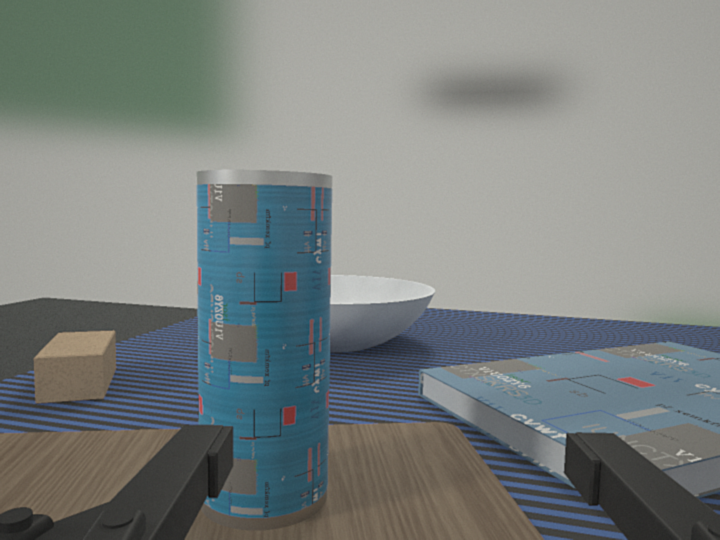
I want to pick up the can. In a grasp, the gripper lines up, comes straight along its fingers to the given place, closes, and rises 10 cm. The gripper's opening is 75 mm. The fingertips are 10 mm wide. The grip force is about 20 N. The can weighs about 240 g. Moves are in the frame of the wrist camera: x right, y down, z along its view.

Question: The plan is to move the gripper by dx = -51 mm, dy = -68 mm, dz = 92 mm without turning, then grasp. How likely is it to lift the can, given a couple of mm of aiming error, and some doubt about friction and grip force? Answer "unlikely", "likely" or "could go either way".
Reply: could go either way
